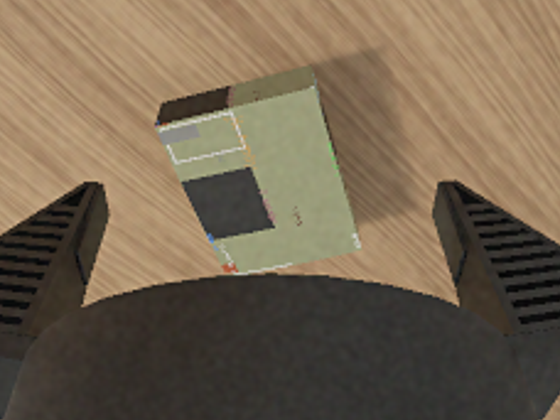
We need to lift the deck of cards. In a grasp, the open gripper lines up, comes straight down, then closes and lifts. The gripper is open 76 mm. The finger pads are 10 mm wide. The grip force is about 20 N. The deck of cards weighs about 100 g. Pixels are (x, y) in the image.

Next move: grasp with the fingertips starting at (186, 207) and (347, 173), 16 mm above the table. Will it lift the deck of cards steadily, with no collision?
Yes
